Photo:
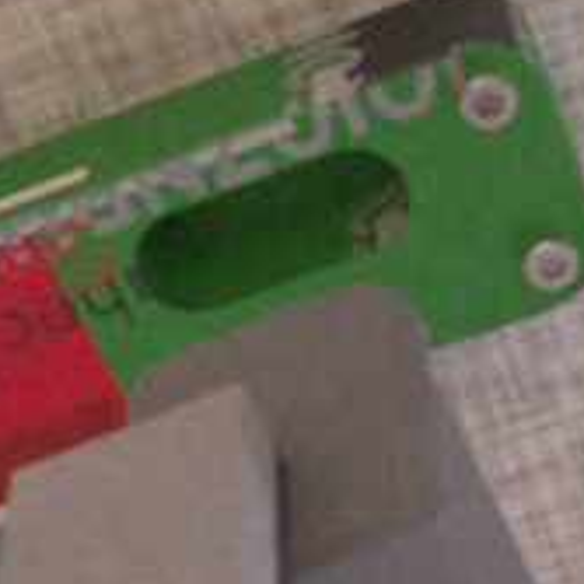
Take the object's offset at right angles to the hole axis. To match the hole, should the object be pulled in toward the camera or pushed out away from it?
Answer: Pulled in
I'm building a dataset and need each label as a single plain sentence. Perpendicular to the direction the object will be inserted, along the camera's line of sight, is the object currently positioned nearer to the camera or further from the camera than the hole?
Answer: It is positioned further from the camera.
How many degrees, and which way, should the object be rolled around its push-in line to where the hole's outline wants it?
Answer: 2° clockwise.
